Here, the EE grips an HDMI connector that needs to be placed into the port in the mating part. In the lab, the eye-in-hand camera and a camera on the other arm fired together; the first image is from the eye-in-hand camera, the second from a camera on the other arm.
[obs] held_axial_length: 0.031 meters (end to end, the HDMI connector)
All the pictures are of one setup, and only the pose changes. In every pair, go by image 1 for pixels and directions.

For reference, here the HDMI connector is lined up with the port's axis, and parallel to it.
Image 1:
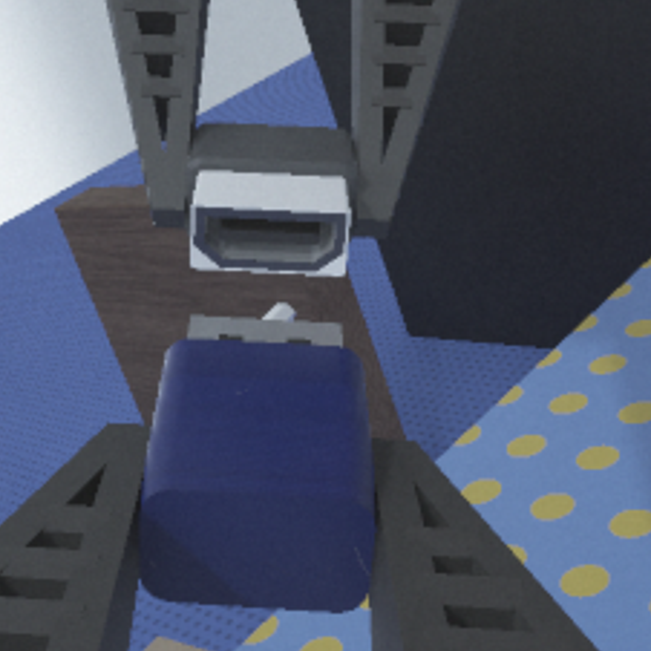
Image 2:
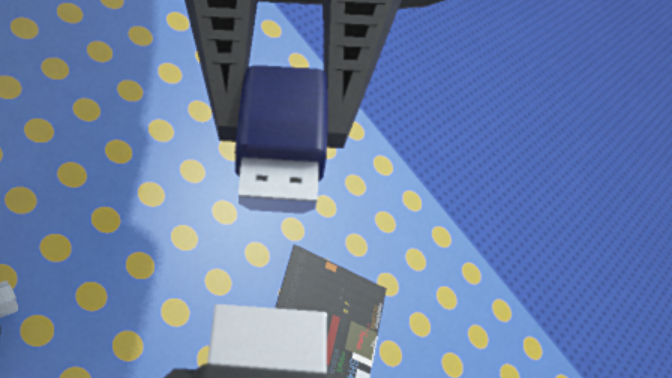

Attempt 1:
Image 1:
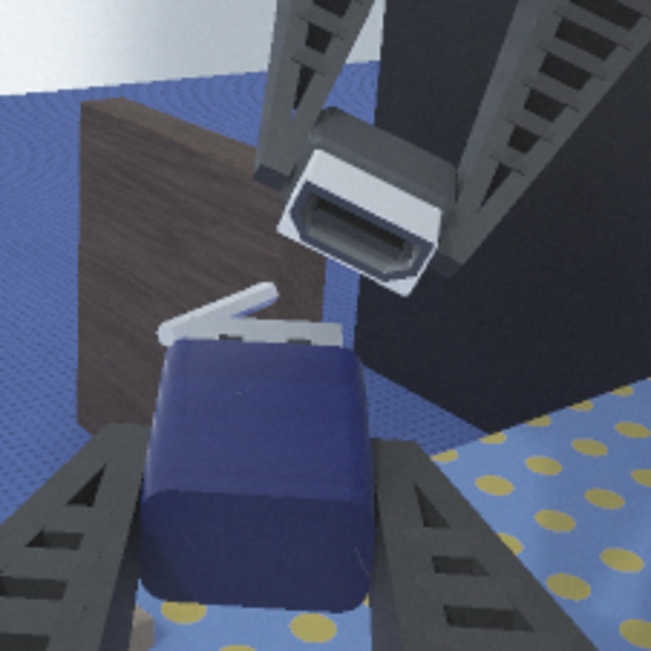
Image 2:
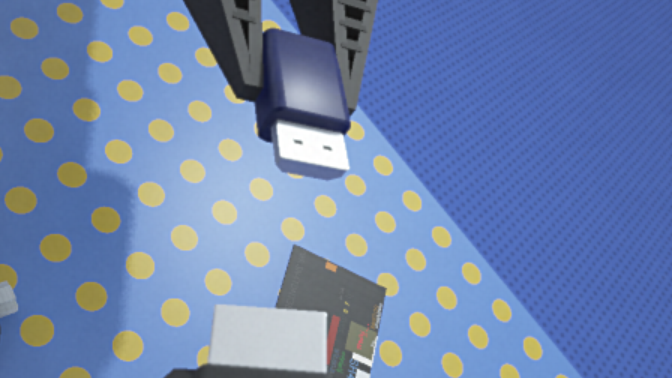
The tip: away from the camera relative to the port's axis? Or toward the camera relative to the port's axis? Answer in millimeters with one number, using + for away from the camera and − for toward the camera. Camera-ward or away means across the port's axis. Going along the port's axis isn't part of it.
-1

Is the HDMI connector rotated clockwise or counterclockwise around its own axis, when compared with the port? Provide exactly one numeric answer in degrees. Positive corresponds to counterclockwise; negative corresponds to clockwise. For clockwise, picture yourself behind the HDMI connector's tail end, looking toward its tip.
22

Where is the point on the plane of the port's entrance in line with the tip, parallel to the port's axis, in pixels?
(312, 215)

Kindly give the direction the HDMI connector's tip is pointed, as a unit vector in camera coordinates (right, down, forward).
[0.06, -0.41, 0.91]

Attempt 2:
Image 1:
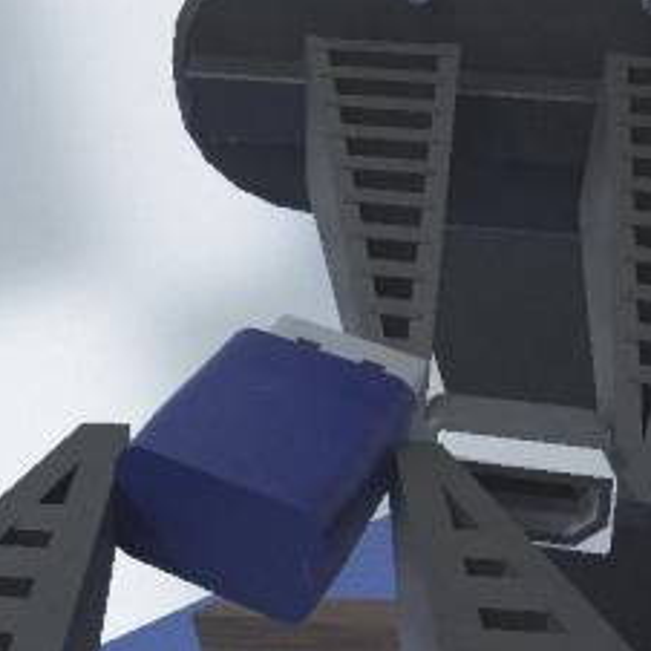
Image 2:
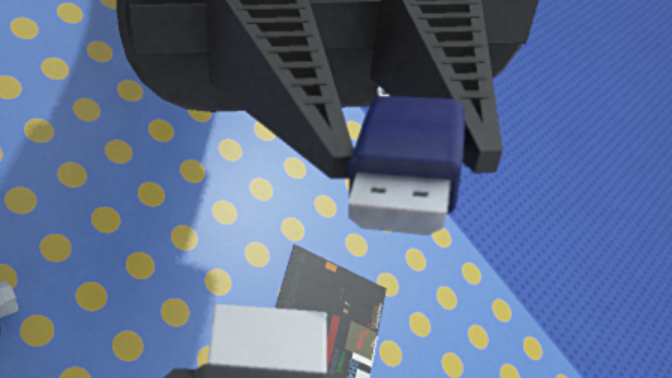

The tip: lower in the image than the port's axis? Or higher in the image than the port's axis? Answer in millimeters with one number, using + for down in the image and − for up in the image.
-16

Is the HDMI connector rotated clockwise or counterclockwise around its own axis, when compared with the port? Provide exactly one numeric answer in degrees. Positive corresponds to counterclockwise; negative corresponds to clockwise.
-9

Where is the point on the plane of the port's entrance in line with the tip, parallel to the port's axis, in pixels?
(359, 339)

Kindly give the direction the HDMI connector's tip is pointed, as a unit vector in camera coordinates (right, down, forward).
[0.43, -0.33, 0.84]

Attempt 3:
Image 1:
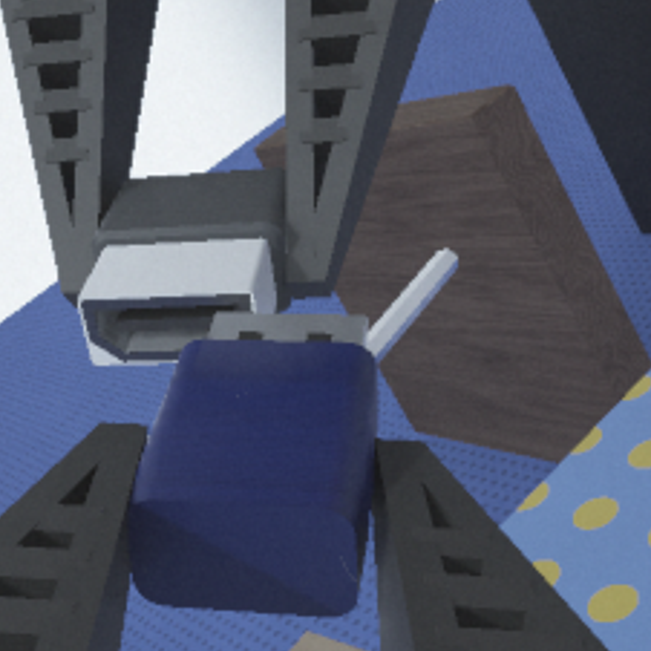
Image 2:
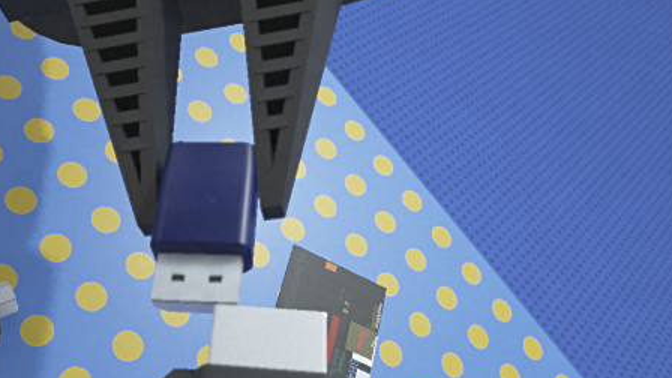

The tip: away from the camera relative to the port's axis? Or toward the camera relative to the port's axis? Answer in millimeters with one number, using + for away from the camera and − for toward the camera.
-4

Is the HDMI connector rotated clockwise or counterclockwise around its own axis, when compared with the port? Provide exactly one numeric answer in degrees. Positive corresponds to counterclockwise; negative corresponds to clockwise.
-4

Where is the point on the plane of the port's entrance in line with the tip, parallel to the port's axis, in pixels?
(293, 326)

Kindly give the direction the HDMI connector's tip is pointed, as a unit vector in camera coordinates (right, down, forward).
[0.18, -0.45, 0.88]

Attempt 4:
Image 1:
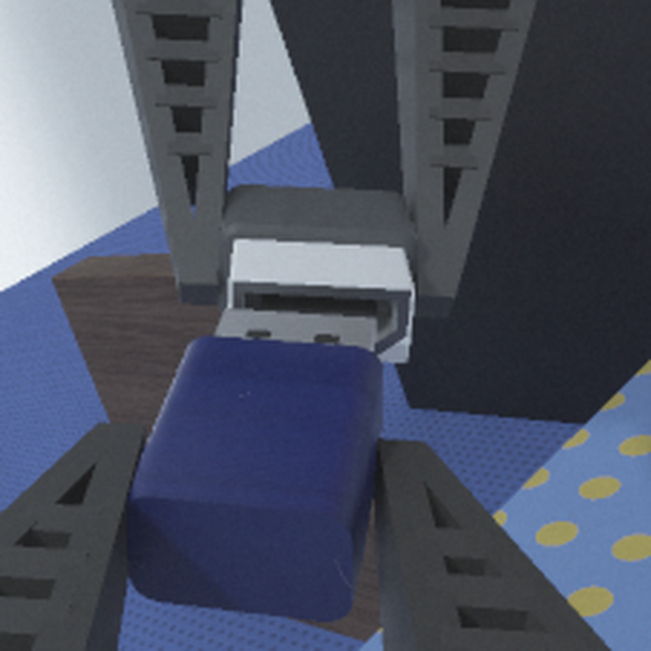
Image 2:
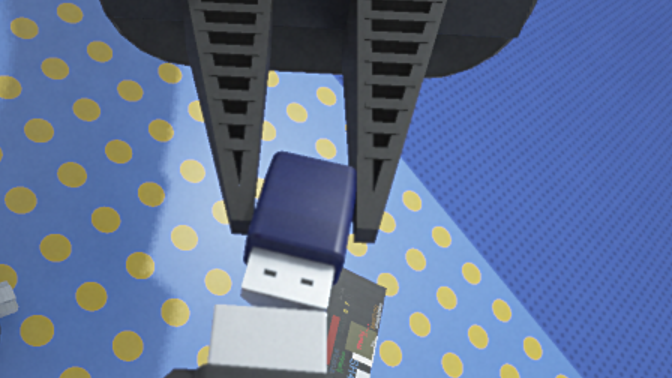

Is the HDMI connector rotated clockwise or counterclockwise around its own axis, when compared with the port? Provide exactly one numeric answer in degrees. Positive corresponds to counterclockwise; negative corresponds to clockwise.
4

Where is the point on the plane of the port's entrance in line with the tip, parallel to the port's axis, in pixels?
(299, 321)

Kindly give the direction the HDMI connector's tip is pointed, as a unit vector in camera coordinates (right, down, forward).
[0.21, -0.45, 0.87]
